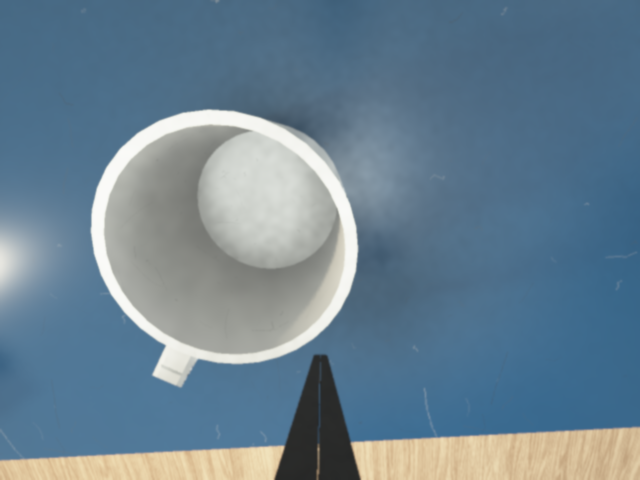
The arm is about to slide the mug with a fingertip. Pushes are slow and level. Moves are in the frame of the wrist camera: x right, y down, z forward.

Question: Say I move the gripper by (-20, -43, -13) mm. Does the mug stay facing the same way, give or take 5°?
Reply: Yes.

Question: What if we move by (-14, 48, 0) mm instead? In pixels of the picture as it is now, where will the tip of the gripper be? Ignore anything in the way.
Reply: (292, 459)

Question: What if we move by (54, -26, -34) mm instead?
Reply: (463, 319)
